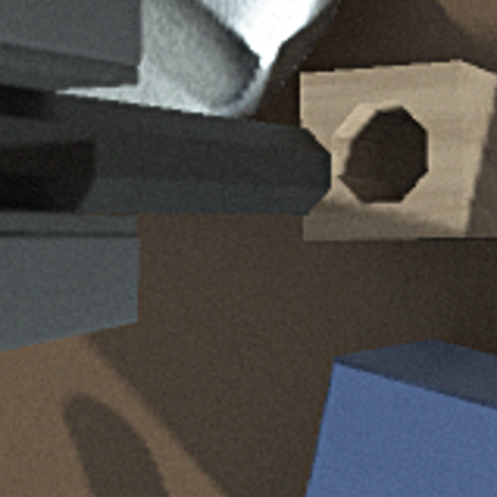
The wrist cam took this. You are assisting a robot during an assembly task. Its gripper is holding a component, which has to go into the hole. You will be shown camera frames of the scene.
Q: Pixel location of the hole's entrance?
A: x=379, y=153
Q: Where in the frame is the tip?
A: x=291, y=172
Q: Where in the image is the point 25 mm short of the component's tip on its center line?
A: x=196, y=164
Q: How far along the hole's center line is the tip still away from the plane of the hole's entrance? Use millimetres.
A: 5.9 mm
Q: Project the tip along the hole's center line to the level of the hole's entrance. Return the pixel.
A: x=310, y=174
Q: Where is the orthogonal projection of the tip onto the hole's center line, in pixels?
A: x=362, y=150
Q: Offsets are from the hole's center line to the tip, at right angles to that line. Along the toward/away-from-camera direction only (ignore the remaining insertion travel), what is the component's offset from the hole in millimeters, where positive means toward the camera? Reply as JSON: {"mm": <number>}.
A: {"mm": -9.3}
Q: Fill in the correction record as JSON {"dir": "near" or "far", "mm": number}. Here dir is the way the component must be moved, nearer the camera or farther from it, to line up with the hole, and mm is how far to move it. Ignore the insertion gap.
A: {"dir": "near", "mm": 9.3}
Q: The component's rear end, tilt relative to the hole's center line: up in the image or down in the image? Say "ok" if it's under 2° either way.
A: ok
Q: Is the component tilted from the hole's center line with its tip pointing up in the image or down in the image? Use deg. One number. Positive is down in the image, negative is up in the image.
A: -1
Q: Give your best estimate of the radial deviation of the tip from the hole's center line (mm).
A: 10.1
